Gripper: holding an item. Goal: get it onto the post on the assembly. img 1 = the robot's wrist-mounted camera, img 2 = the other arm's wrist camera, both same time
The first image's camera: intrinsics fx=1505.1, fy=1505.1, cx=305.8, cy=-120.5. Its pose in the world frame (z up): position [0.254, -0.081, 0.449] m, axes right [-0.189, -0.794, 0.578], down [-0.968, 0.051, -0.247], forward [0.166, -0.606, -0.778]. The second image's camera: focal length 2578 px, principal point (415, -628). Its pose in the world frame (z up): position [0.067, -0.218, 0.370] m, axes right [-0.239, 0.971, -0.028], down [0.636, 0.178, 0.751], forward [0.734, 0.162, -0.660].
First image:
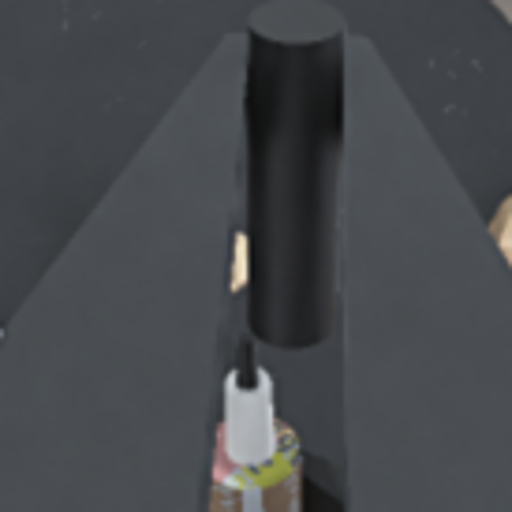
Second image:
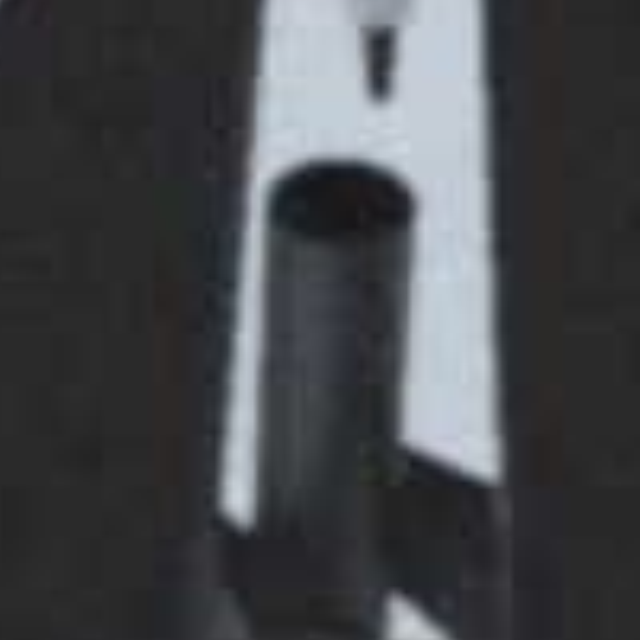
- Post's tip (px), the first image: (246, 337)
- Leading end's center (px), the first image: (291, 321)
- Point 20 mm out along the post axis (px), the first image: (240, 201)
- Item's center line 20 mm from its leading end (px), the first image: (294, 177)
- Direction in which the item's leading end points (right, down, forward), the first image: [-0.02, 0.93, 0.37]
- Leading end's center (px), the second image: (341, 198)
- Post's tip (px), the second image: (380, 96)
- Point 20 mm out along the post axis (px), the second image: (381, 340)
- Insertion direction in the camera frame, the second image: [0.00, -0.96, -0.28]
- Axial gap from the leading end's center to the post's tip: 4 mm
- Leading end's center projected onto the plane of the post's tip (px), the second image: (340, 141)
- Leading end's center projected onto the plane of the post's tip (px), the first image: (292, 350)
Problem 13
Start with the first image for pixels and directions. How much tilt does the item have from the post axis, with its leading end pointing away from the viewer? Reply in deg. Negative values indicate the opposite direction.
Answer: -2
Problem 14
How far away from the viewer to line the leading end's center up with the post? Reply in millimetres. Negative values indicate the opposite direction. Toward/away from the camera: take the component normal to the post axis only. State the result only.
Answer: 3
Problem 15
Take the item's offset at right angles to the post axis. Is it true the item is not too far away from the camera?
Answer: Yes
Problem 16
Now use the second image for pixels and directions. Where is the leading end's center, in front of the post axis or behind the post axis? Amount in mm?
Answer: 5 mm in front
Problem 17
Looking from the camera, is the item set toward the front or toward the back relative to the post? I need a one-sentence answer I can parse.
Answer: It is set toward the front.
